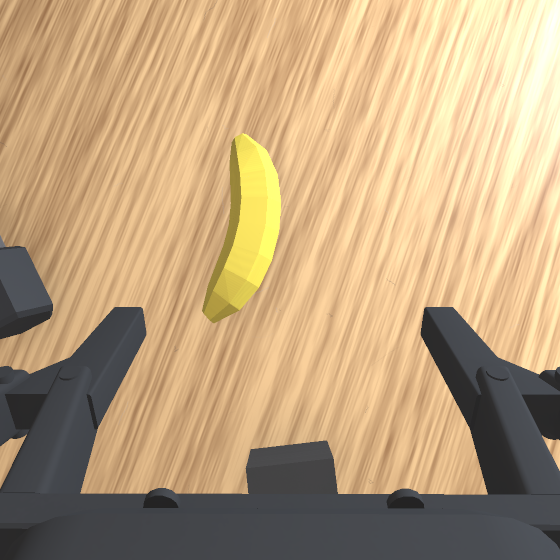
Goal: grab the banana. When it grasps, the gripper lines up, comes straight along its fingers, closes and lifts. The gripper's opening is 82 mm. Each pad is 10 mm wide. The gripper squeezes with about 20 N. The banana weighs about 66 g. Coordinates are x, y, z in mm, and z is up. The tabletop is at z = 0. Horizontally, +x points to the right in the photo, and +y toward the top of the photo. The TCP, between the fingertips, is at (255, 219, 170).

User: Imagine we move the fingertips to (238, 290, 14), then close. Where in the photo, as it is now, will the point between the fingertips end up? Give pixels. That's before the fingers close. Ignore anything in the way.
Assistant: (256, 212)

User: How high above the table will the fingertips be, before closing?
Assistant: 14 mm

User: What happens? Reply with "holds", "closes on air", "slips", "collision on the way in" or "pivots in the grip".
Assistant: holds

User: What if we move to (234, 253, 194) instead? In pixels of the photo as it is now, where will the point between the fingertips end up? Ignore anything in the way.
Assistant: (198, 181)

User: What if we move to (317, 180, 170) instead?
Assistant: (498, 456)

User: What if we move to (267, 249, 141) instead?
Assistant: (313, 239)

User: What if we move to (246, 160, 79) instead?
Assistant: (264, 443)
